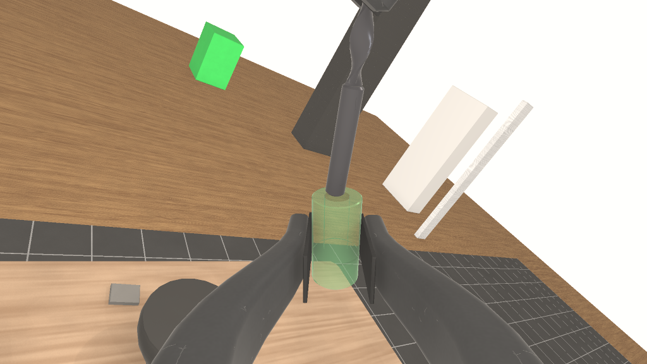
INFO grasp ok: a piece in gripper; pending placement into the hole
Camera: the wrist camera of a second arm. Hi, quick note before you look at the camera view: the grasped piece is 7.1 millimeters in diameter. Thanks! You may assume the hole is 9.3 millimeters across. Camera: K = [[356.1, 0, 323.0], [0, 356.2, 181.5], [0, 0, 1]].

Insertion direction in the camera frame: [-0.01, 0.92, 0.39]
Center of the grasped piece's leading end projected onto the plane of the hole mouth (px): (334, 194)
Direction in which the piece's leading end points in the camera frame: [-0.14, 0.88, 0.46]
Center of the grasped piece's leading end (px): (334, 192)
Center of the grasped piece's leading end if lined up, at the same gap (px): (337, 194)

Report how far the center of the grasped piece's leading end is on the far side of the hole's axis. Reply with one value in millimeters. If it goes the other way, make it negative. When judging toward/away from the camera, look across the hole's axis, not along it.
2
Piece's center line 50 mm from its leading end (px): (359, 49)

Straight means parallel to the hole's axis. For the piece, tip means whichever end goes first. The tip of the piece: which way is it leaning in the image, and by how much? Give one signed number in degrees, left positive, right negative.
7°

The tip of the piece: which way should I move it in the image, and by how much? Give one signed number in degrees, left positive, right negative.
-7°
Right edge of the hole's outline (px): (349, 196)

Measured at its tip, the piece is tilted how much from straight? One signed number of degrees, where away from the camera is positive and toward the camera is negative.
+4°

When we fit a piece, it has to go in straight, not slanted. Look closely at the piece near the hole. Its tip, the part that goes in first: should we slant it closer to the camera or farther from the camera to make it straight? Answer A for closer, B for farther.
A
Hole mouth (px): (337, 196)

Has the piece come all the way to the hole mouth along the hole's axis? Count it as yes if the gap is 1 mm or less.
Yes
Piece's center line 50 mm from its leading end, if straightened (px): (338, 46)
